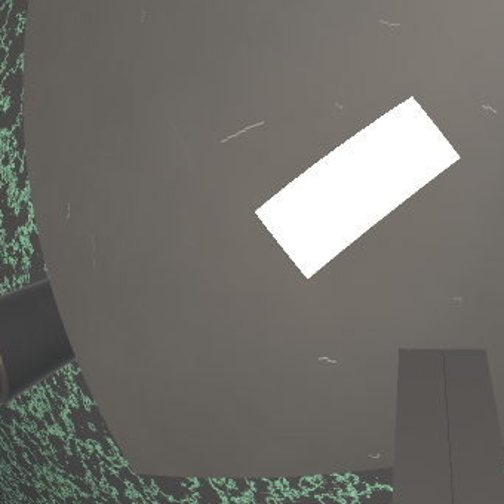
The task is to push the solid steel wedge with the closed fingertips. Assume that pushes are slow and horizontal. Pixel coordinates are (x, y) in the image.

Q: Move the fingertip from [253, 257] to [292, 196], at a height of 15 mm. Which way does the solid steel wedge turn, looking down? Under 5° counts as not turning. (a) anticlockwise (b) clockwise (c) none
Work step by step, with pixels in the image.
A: In the image, it goes mostly up.
The center of mass is at [343, 197].
The push's line passes left of the center of mass.
Pushing up, left of the center of mass, turns it clockwise.
Answer: b
